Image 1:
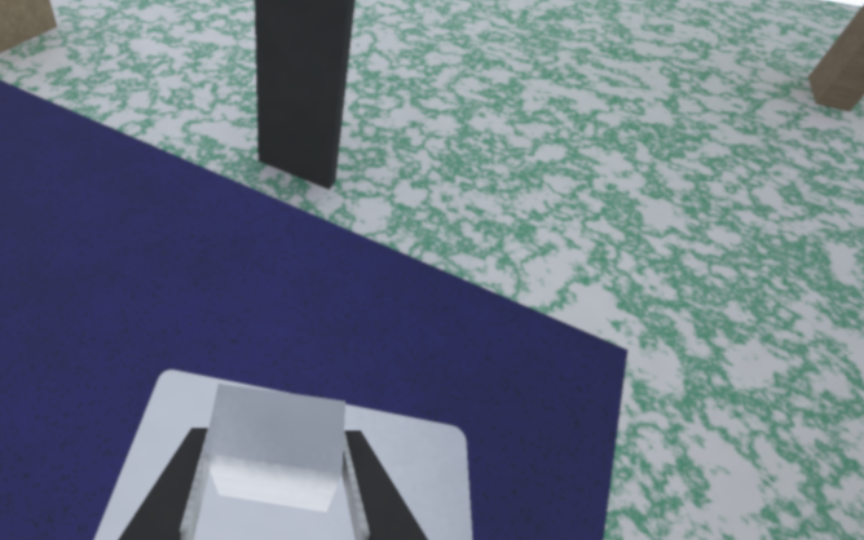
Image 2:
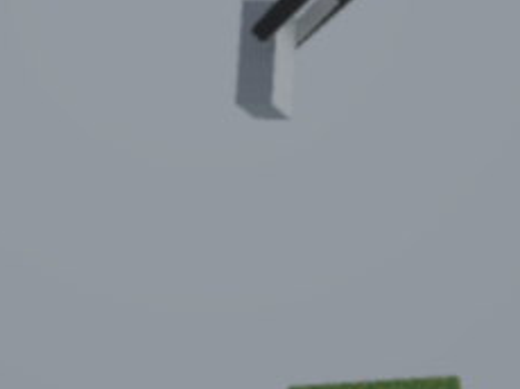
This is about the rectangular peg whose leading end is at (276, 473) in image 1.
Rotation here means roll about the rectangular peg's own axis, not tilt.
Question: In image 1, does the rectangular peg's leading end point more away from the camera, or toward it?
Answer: away
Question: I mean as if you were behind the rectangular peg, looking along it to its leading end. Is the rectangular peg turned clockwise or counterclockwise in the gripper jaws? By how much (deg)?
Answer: clockwise, 7.1°
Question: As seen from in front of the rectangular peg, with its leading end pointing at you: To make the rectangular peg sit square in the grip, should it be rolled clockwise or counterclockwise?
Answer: clockwise
